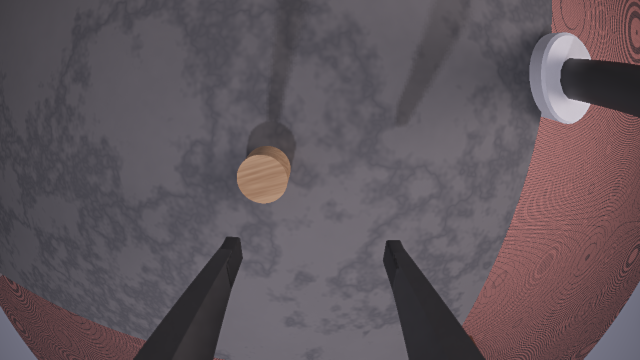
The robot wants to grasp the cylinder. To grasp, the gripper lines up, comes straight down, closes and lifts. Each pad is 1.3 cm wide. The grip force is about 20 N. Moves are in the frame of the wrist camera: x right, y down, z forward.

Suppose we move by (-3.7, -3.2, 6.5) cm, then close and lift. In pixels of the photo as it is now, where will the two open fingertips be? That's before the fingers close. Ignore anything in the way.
(219, 188) and (320, 191)

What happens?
It's held firmly, and lifts cleanly.
